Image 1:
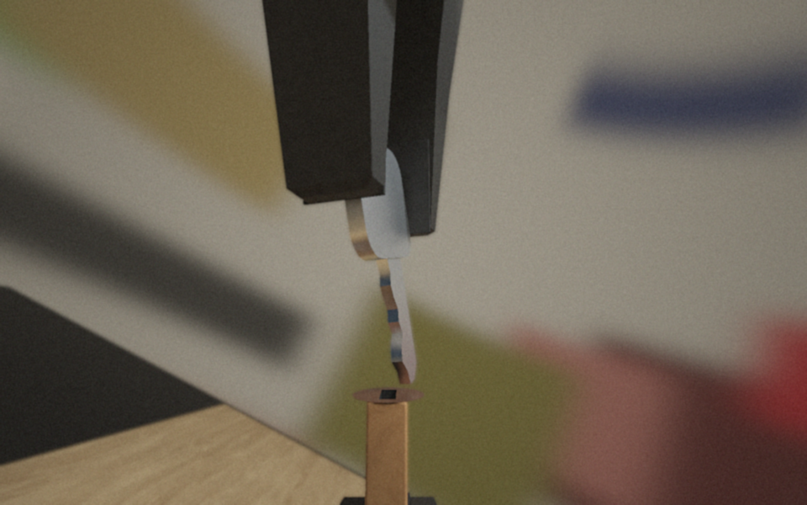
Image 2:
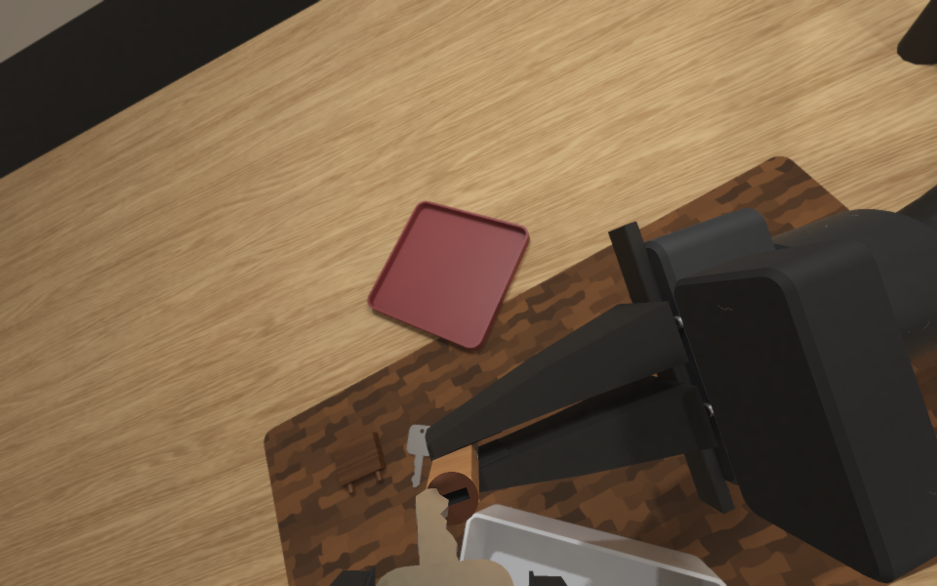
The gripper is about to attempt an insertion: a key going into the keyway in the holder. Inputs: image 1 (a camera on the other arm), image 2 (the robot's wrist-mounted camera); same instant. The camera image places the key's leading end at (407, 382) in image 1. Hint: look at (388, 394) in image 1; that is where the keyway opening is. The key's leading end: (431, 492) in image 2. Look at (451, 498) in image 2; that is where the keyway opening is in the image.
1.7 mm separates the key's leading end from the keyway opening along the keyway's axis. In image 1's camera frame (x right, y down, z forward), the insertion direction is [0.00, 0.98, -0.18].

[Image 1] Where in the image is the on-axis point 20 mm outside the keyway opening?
(389, 297)

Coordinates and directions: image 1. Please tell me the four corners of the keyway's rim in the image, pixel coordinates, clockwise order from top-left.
(381, 389), (396, 389), (395, 399), (378, 399)

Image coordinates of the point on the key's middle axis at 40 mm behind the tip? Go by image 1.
(379, 204)

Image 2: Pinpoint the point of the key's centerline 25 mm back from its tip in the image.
(440, 561)

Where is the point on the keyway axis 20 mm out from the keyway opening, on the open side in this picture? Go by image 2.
(447, 542)

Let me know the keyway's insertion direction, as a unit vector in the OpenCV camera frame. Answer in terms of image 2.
[0.01, 0.00, 1.00]

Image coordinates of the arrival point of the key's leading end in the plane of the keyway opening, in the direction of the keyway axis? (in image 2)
(432, 489)

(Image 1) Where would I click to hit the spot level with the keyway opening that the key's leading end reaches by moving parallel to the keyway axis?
(407, 389)

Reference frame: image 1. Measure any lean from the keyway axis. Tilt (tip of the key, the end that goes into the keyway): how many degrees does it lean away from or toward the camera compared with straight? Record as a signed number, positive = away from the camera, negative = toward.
8°

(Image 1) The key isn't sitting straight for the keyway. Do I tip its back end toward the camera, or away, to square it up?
Away

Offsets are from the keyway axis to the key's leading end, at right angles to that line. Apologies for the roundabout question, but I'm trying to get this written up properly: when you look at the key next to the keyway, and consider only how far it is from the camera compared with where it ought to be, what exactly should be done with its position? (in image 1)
Move it closer to the camera

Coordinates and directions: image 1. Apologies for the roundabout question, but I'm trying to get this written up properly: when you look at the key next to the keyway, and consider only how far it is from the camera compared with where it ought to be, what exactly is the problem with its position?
It's too far from the camera

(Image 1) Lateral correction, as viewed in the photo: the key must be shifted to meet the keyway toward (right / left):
Left

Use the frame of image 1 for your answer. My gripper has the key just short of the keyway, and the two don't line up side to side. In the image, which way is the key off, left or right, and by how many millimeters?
Right, 4.0 mm

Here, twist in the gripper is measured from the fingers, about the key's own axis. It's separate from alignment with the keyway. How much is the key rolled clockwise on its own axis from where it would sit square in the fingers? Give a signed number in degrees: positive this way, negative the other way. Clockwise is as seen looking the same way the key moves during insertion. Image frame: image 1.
1

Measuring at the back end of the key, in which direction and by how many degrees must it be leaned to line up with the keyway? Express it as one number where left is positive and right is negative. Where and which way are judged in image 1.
-9°

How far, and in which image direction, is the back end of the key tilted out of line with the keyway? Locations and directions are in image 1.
9° to the left

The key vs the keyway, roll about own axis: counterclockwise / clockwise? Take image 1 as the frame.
clockwise

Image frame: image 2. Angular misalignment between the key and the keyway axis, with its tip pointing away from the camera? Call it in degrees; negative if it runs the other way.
-4
